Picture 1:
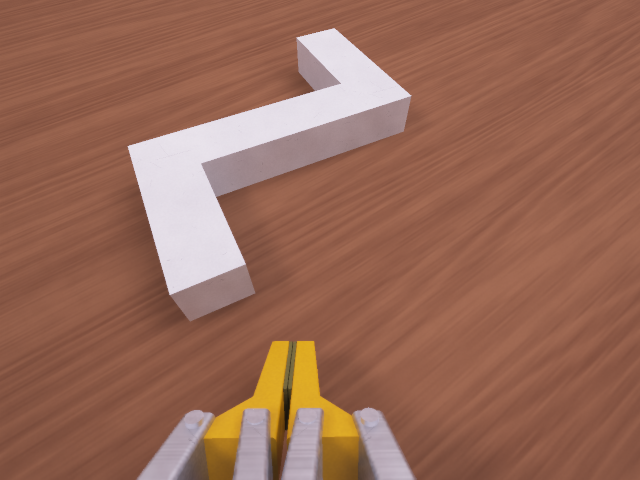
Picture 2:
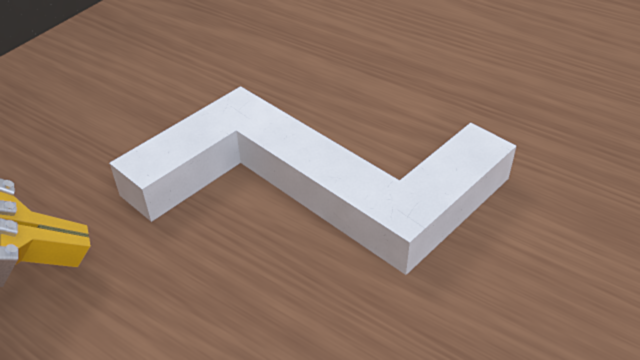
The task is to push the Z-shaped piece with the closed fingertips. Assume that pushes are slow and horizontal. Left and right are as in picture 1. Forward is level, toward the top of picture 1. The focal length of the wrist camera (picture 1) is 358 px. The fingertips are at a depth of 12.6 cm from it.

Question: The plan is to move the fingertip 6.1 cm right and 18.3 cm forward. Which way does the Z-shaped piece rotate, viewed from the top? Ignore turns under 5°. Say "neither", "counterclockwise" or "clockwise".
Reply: counterclockwise
